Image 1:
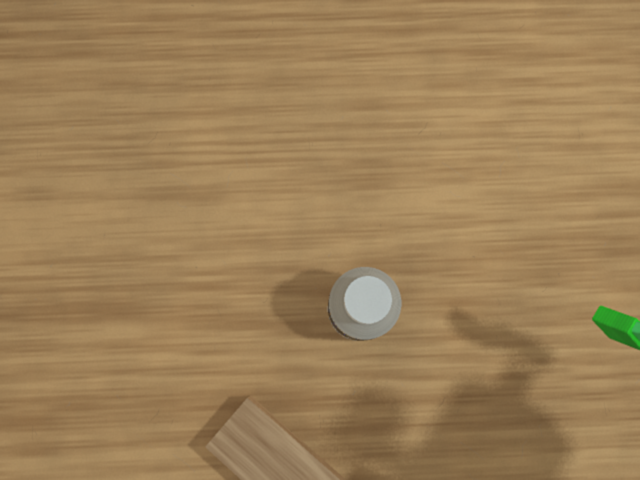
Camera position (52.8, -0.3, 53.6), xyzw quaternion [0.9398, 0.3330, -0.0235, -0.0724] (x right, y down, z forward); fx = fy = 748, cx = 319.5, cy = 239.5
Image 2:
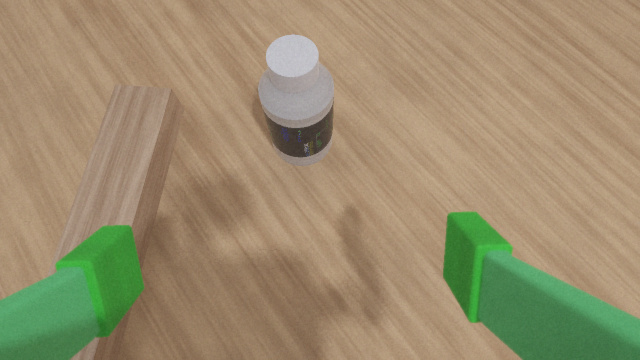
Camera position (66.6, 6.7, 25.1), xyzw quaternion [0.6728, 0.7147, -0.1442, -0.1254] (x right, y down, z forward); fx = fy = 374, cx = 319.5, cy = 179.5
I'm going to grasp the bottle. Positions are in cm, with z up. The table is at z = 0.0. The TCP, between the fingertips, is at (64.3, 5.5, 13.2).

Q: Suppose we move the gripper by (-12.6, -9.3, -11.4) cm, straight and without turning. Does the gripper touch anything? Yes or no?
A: Yes

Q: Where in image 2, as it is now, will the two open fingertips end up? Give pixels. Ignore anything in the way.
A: (128, 107) and (261, 102)

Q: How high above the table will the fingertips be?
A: 1.7 cm

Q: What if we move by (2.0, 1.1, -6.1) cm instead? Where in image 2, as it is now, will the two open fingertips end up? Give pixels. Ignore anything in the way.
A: (215, 328) and (432, 320)

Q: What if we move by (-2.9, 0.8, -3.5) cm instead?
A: (211, 206) and (435, 197)
